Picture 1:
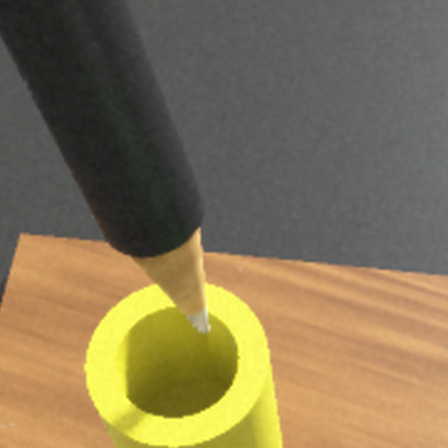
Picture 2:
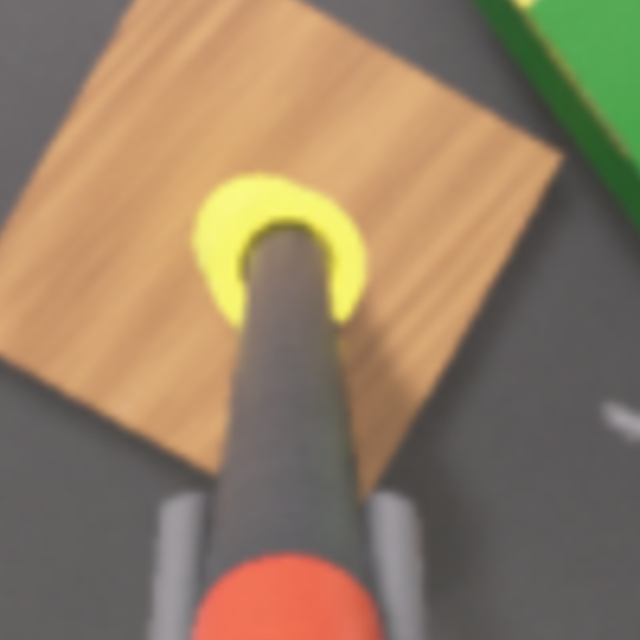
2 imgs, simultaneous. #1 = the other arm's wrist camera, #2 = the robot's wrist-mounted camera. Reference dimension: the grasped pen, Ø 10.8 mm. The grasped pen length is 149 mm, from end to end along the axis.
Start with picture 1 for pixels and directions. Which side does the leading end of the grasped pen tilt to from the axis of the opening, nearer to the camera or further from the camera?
nearer
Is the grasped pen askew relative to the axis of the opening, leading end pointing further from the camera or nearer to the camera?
nearer
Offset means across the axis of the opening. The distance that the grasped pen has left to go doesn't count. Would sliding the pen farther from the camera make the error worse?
Yes
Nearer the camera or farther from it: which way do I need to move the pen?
Nearer the camera.
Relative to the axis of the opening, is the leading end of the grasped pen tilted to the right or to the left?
right
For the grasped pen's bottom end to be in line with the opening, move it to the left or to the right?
left
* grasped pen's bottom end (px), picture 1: (204, 329)
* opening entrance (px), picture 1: (177, 360)
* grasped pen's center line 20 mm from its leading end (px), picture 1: (160, 232)
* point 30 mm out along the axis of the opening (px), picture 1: (138, 231)
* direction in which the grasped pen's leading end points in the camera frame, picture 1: [0.13, 0.51, 0.85]
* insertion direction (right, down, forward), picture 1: [0.01, 0.45, 0.89]
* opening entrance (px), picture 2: (287, 267)
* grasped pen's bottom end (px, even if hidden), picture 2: (288, 241)
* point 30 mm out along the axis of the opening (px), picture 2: (314, 292)
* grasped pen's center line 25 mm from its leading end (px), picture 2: (288, 276)
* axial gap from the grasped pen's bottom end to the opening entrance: 4 mm
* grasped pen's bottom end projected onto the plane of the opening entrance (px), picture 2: (285, 239)
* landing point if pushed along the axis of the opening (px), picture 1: (208, 346)
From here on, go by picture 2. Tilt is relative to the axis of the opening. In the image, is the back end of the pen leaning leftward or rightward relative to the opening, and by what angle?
Leftward, 6°
